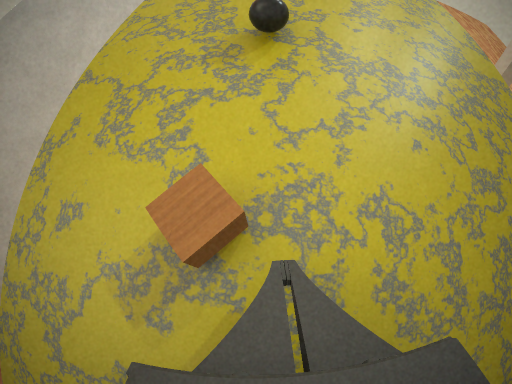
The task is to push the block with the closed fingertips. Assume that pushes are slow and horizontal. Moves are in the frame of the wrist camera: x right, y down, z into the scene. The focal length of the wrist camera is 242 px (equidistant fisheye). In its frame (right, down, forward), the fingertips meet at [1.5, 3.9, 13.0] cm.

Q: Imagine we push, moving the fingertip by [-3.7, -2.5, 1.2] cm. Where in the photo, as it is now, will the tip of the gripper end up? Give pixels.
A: [218, 216]

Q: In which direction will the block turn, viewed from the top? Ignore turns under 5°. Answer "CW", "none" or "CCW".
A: CCW
